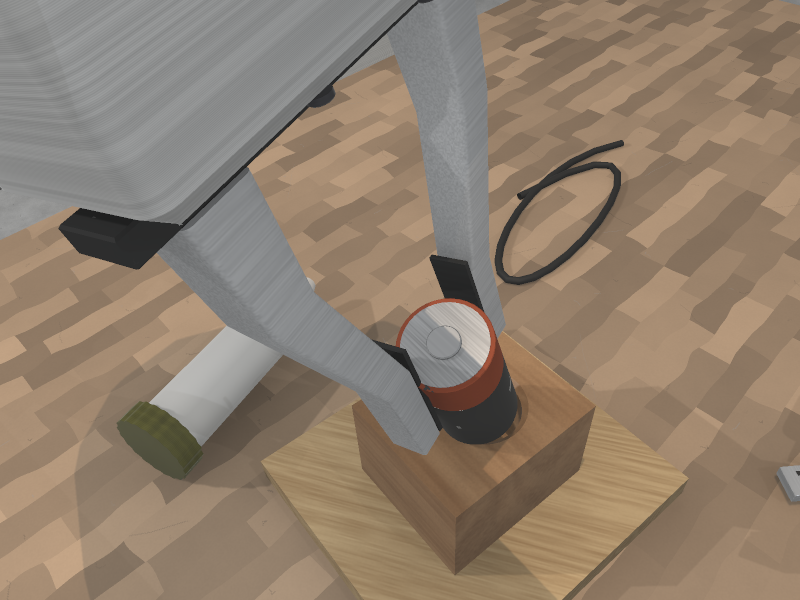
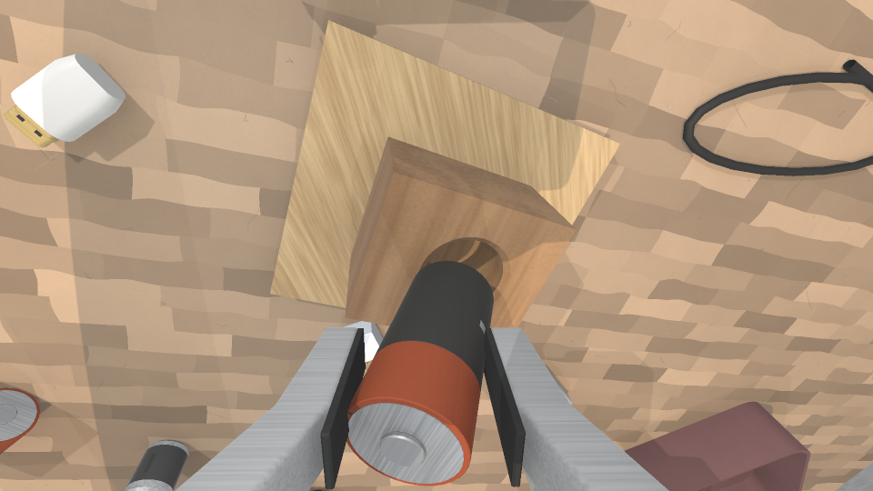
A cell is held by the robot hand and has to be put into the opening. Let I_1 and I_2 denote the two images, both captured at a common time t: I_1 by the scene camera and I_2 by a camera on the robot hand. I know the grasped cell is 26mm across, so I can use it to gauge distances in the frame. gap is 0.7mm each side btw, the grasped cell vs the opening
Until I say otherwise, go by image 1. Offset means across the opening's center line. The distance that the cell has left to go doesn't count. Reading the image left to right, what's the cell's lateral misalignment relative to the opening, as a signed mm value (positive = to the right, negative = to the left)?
-1 mm
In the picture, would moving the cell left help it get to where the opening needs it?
No
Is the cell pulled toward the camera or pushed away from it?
pulled
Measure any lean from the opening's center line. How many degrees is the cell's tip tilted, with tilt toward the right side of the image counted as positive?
10°
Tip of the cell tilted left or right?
Right
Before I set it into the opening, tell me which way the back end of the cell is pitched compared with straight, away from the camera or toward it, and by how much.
Toward the camera by 19°
